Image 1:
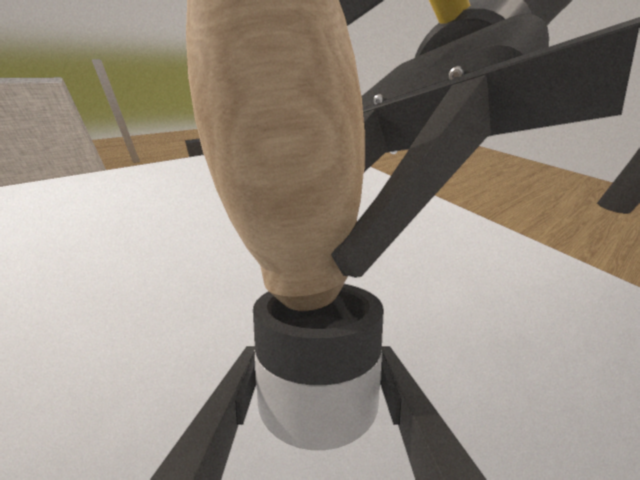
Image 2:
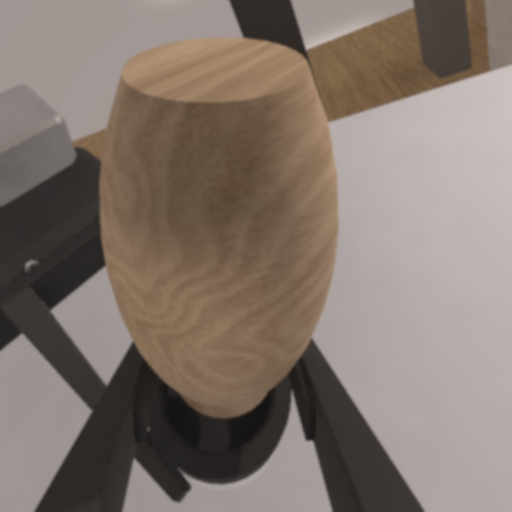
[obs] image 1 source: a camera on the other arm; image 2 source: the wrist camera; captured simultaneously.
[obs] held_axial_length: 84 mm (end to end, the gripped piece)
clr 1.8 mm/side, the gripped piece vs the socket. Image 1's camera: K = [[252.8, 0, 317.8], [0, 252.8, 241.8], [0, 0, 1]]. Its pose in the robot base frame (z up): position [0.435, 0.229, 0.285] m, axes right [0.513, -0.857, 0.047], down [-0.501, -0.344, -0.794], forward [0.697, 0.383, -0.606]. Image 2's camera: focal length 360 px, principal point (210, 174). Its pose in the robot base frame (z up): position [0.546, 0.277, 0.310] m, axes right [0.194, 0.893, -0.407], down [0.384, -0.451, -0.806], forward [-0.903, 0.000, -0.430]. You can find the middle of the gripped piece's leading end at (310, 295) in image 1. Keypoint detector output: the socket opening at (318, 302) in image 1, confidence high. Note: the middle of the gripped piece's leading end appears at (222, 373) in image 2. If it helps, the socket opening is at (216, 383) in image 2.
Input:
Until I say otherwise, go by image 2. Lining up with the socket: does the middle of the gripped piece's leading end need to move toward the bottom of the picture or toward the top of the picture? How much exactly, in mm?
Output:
down, 2 mm
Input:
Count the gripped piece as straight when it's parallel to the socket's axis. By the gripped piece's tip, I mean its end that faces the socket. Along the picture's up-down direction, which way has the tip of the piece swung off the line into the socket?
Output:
Downward
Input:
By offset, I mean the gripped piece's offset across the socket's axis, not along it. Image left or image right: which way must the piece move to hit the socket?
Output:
Image left
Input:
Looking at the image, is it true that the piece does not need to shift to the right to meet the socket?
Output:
Yes
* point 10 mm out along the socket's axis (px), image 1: (318, 272)
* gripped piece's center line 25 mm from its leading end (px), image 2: (221, 321)
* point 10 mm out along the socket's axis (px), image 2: (214, 371)
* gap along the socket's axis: 2 mm
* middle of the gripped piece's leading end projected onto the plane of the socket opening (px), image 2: (223, 376)
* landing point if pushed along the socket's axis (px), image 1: (310, 302)
